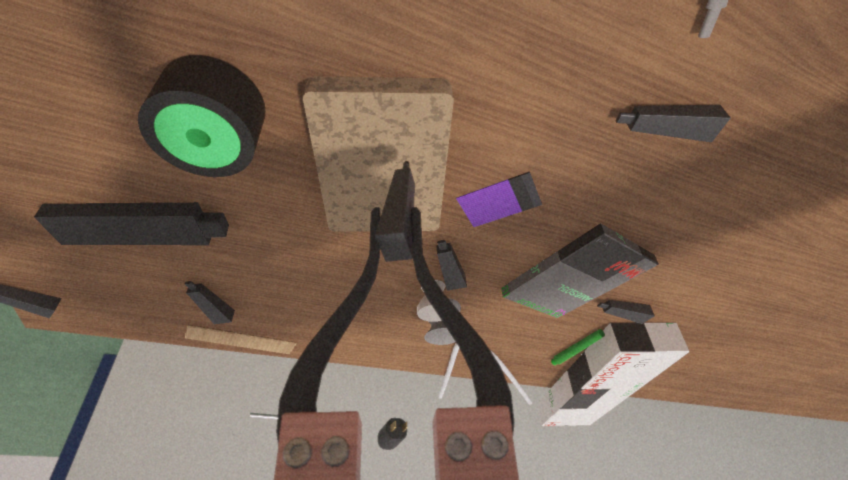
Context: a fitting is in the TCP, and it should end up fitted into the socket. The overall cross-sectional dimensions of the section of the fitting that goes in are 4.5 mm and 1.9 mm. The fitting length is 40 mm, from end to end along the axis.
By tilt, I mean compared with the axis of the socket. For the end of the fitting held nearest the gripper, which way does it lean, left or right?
left
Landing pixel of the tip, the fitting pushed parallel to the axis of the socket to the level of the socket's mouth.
(406, 148)
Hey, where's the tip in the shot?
(406, 167)
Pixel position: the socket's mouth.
(406, 165)
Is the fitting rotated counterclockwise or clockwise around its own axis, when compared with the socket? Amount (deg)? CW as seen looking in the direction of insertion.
Hard to tell from this view: probably between 9 degrees counterclockwise and 37 degrees counterclockwise. I'd look again from closer, or from another side.
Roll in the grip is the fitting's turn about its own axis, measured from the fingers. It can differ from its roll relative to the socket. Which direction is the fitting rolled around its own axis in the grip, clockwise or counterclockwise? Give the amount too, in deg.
Can't tell exactly from this view: somewhere between 1 degree clockwise and 27 degrees counterclockwise. A closer look or another angle would help.
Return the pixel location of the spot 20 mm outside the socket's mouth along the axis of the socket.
(407, 202)
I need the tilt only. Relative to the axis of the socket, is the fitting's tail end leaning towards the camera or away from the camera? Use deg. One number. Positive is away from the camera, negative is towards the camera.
-5
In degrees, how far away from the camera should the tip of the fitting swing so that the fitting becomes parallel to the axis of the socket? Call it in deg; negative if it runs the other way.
-5
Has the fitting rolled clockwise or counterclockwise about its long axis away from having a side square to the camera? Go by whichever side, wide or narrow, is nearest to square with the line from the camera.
Counterclockwise
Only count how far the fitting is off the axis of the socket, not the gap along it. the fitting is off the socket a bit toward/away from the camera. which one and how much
toward, 9.0 mm
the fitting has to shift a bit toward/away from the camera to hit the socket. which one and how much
away, 9.0 mm
